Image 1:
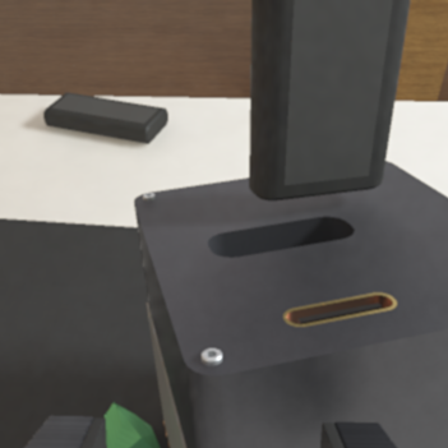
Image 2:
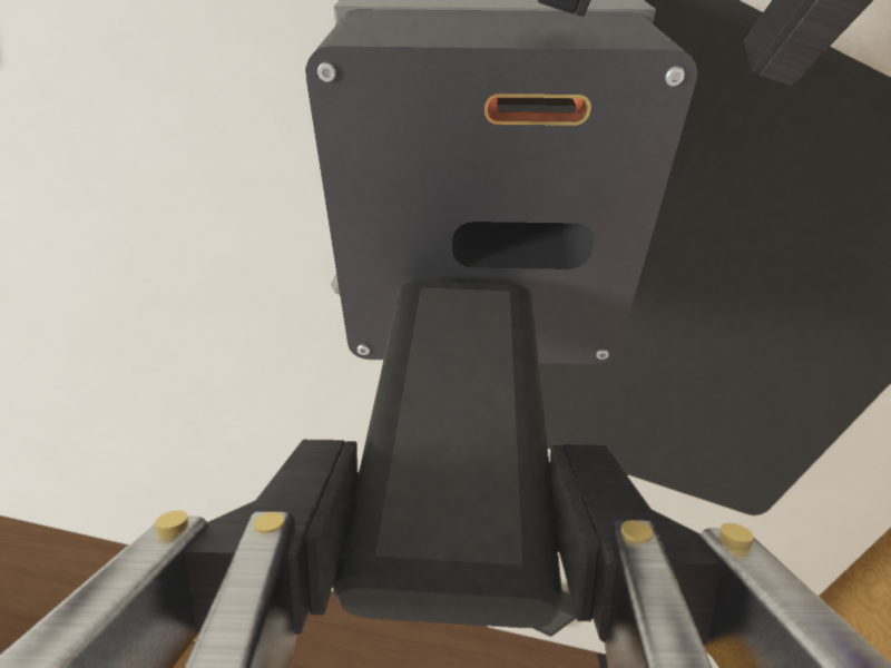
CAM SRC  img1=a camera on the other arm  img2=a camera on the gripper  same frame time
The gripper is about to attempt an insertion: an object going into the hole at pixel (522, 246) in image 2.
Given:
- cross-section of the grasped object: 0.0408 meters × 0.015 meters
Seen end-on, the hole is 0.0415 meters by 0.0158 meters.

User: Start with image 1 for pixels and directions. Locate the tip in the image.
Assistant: [315, 187]
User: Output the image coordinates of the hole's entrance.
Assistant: [281, 235]
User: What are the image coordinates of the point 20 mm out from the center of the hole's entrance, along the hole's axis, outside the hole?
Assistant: [281, 166]
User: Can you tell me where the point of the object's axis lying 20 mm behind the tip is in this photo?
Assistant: [321, 120]
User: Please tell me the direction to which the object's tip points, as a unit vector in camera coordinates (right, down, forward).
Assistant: [0.03, 0.83, 0.55]
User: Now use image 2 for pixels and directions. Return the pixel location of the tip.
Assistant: [465, 299]
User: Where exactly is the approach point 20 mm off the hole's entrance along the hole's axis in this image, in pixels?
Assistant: [528, 286]
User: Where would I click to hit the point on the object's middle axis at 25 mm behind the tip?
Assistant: [461, 355]
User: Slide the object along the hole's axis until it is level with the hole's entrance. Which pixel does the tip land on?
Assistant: [465, 288]
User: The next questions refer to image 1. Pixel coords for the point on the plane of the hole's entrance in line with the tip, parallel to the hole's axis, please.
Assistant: [314, 206]
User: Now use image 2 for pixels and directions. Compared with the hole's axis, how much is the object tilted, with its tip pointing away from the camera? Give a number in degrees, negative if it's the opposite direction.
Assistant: 1
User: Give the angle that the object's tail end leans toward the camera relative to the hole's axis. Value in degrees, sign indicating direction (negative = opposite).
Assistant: 1
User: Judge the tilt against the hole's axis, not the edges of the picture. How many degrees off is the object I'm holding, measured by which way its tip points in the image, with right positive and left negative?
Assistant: 2°
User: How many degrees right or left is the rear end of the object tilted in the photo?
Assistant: 2° left.
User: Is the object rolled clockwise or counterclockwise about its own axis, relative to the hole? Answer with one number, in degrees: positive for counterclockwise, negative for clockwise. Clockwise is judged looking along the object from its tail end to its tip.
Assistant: 0
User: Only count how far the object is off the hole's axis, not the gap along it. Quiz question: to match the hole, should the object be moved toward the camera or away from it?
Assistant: Toward it
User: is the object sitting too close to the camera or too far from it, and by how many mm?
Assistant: too far from the camera, 13.7 mm
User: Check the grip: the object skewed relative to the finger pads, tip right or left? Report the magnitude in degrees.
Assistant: right, 2 deg
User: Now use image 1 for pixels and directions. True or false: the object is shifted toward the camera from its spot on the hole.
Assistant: False
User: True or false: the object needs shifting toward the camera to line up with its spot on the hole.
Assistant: True
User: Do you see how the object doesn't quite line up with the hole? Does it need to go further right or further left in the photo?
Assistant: It needs to go further left.
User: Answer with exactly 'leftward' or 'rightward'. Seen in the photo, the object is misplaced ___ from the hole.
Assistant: rightward
